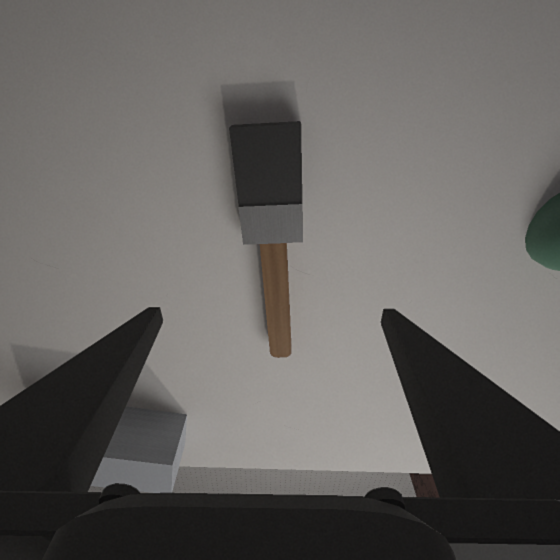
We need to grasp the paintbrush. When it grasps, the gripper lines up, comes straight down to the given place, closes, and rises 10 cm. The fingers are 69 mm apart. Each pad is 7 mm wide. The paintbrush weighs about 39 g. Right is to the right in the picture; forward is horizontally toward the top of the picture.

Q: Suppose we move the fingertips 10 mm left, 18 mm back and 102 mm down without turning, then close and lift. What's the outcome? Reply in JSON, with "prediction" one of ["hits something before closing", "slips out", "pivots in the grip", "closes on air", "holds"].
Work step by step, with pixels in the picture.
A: Open fingertips: (204, 232) and (318, 233)
Their height above the table: 27 mm
Way in: clear.
Between the pads: nothing. They close 14 mm short of it.
Answer: {"prediction": "closes on air"}

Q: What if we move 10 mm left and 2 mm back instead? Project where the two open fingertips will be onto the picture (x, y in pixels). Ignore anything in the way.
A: (133, 319) and (350, 321)

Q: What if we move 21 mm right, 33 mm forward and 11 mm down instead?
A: (225, 199) and (466, 199)
